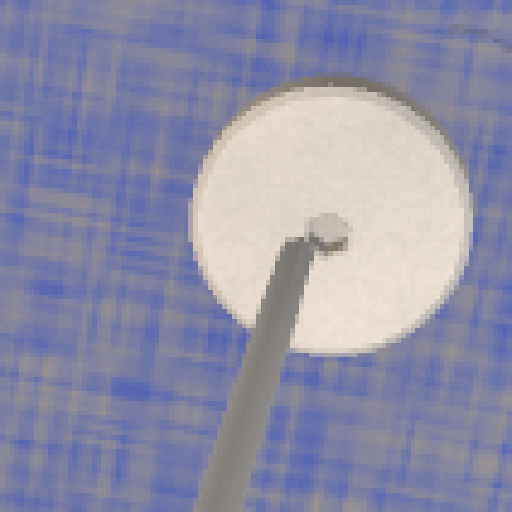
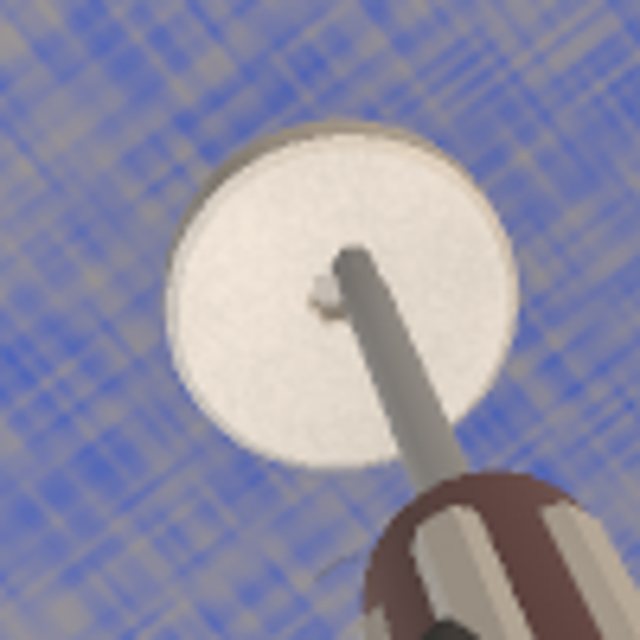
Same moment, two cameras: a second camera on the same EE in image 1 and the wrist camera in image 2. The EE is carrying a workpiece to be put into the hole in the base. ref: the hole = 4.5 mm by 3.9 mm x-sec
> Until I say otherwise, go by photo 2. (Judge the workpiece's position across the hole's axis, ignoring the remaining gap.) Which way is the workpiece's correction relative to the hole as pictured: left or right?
Left
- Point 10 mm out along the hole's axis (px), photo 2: (351, 339)
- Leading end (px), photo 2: (353, 266)
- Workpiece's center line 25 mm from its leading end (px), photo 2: (383, 340)
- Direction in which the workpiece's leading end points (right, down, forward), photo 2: [-0.18, -0.14, 0.97]
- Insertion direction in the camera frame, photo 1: [0.15, -0.35, 0.93]
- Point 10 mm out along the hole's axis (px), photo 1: (322, 264)
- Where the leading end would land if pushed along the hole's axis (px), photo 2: (351, 261)
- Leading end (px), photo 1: (297, 252)
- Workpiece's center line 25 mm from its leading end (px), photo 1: (267, 349)
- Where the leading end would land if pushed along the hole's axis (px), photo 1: (297, 248)

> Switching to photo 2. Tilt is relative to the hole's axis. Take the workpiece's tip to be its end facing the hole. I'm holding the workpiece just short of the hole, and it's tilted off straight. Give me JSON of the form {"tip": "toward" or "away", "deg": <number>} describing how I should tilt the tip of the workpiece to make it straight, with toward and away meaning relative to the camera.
{"tip": "toward", "deg": 5}

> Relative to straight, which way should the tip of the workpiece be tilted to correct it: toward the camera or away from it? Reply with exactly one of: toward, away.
toward
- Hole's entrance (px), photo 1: (327, 235)

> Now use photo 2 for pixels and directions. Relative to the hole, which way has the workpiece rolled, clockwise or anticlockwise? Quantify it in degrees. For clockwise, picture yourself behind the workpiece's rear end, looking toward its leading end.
Unclear from this view: somewhere between 24 deg clockwise and 8 deg anticlockwise. I'd look again from closer, or from another side.

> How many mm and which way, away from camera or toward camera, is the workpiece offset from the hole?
2.7 mm toward the camera.

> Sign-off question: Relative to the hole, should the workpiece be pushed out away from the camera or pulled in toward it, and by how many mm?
Out away from the camera, 2.7 mm
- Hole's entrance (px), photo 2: (337, 299)
